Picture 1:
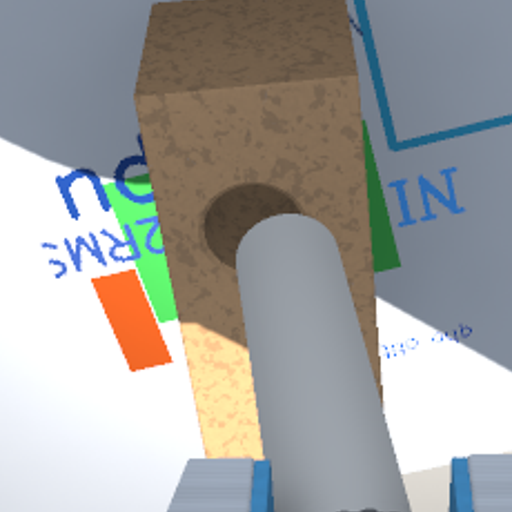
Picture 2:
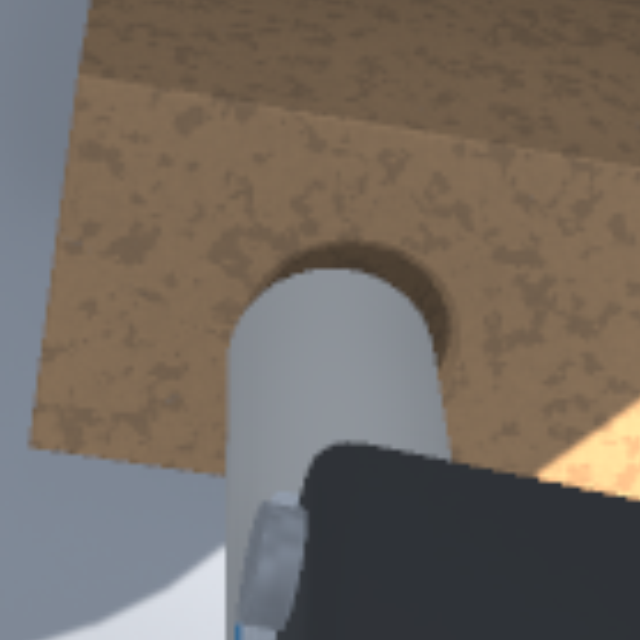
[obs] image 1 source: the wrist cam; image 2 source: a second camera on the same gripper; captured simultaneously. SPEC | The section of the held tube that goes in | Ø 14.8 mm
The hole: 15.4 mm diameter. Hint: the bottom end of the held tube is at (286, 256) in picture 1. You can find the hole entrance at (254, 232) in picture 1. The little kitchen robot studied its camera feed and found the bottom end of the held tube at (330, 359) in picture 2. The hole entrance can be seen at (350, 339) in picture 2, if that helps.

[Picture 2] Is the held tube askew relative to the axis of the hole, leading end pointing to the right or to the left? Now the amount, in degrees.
1.3° left

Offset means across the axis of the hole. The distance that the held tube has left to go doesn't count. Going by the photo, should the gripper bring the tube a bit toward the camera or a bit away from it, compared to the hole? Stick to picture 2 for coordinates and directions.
A bit away from the camera, 6 mm.

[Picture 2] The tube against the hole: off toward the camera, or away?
toward the camera

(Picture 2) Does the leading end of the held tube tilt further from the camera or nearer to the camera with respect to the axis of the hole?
further

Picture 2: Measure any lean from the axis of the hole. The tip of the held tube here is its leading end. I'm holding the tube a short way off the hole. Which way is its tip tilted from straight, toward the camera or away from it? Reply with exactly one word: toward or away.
away

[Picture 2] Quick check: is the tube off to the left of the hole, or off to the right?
It's off to the left.
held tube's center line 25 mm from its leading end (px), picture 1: (307, 355)
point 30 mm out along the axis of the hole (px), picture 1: (253, 344)
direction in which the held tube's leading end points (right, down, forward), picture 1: [-0.15, -0.61, 0.78]
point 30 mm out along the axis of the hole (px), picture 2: (359, 560)
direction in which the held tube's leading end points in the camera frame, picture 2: [-0.04, -0.50, 0.87]
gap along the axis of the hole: 13 mm
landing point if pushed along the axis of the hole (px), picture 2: (328, 275)
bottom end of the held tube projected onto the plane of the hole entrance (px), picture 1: (285, 214)
